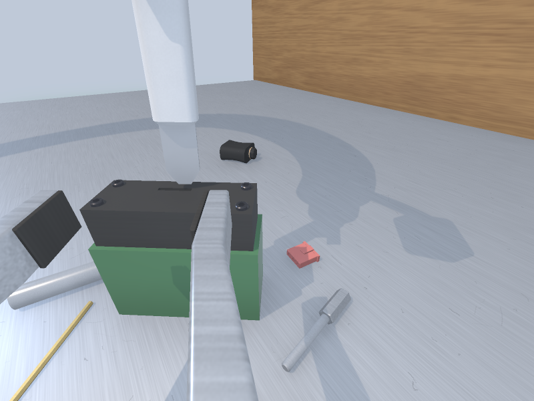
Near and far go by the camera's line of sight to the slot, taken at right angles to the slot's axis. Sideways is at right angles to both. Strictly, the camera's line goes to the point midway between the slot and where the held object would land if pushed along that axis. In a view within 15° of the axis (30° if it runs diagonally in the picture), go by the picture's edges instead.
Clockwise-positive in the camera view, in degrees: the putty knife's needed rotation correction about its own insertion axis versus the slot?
8°
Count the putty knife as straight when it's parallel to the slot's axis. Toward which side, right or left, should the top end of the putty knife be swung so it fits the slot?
left
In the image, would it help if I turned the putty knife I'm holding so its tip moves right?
Yes
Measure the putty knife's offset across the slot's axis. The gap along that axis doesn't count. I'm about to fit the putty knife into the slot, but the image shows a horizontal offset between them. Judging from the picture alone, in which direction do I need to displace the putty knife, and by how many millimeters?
Left, 6 mm.
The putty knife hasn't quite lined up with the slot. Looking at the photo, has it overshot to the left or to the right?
It has overshot to the right.
